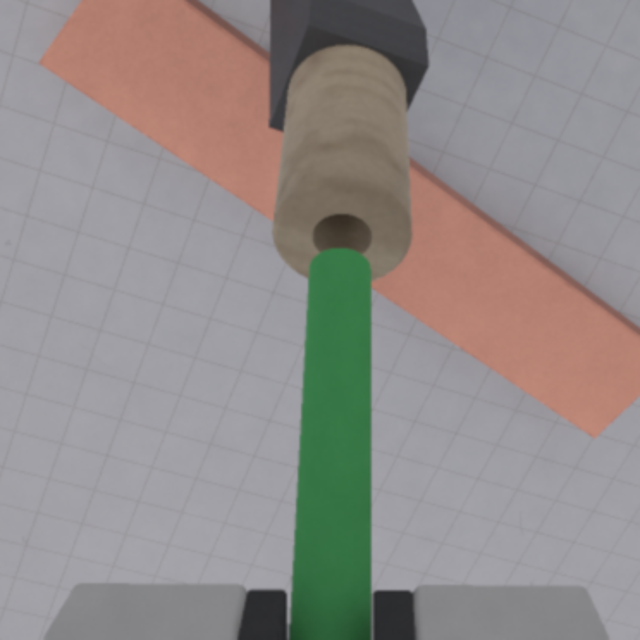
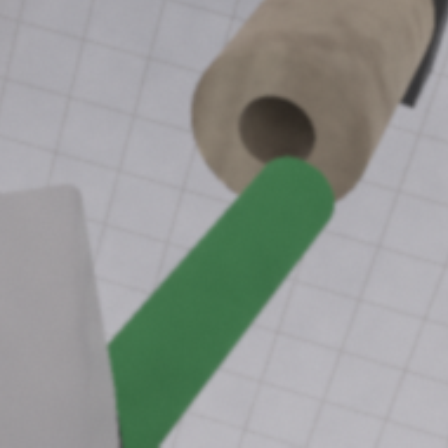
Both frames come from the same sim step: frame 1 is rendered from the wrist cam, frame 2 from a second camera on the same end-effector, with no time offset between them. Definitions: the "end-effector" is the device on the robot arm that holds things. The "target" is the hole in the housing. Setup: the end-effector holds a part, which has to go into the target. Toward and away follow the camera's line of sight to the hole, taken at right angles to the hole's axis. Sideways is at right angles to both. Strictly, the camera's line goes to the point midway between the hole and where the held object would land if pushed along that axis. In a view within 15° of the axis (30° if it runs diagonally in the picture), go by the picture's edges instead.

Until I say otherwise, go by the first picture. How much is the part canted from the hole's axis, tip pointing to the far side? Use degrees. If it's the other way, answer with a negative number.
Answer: -6
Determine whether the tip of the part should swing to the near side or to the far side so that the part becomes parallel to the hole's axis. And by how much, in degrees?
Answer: far side, 6 degrees
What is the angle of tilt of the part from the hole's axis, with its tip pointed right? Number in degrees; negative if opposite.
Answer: 0
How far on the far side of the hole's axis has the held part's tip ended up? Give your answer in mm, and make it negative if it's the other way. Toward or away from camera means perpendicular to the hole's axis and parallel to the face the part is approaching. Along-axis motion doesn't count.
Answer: -3.2
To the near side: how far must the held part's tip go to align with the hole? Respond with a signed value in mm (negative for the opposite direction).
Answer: -3.2
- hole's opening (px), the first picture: (342, 237)
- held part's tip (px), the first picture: (340, 269)
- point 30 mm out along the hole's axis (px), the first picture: (329, 579)
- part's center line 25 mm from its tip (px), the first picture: (330, 613)
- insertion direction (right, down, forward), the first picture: [0.00, -0.63, 0.78]
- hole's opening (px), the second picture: (276, 132)
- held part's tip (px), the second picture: (295, 194)
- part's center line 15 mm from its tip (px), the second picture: (172, 345)
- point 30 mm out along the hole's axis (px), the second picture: (74, 441)
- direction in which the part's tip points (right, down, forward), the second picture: [0.52, -0.29, 0.80]
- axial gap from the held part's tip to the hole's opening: 7.5 mm
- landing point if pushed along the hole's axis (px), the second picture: (330, 135)
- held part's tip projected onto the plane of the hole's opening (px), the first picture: (342, 204)
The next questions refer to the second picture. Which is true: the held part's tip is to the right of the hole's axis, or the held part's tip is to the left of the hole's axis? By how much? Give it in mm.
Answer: right, 2.7 mm
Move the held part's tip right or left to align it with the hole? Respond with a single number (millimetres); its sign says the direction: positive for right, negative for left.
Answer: -2.7
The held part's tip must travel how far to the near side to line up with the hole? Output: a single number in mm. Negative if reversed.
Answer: -1.8
